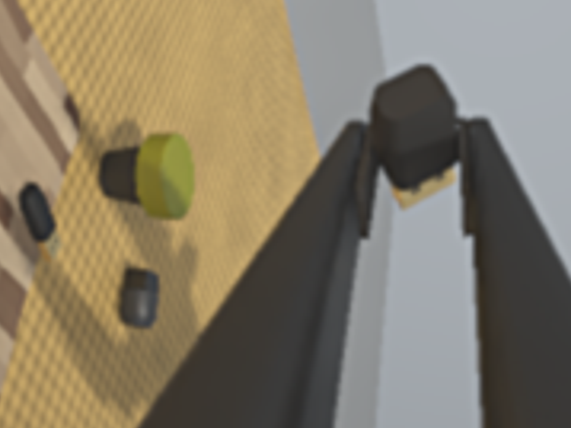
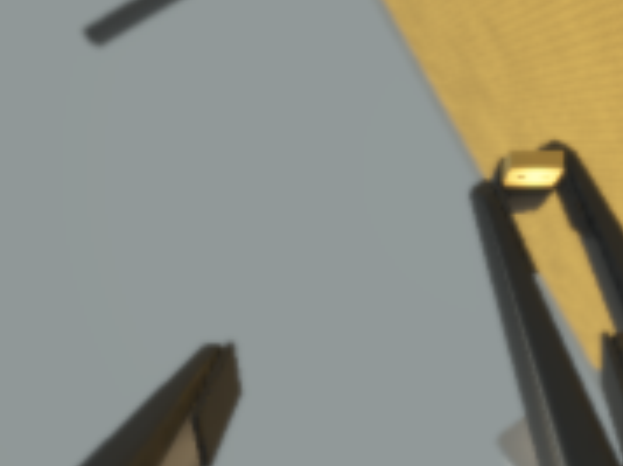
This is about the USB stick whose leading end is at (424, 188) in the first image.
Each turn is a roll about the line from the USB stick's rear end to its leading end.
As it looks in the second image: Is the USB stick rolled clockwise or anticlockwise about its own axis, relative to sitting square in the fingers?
clockwise
